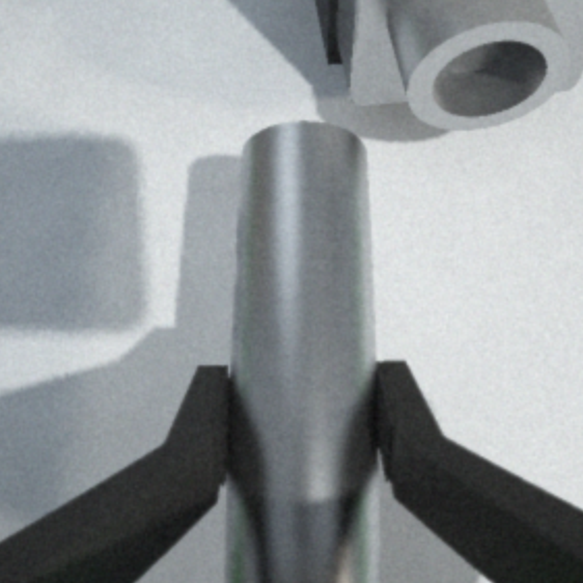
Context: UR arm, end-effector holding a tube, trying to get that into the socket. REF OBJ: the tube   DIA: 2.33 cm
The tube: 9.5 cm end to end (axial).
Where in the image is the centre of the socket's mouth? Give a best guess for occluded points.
x=490, y=81
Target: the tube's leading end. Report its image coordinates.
x=304, y=157
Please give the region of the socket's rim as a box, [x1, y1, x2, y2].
[432, 40, 547, 117]
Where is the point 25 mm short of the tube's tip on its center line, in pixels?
x=303, y=284
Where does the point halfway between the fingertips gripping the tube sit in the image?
x=302, y=393
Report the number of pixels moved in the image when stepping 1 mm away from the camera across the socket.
2.9
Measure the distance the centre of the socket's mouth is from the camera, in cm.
12.8 cm
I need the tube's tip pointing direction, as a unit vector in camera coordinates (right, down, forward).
[0.01, -0.91, 0.42]
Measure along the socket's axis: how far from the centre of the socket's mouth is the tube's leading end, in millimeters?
13 mm
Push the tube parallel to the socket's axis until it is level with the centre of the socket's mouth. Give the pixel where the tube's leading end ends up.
x=296, y=100
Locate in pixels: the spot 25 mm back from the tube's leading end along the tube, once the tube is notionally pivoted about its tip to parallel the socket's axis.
x=322, y=283
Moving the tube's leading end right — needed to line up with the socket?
Yes
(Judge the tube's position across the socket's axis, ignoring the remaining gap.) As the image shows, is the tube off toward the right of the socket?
No
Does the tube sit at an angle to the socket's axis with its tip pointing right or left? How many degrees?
7° right
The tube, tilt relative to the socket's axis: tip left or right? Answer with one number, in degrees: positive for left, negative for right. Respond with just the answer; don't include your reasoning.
-7
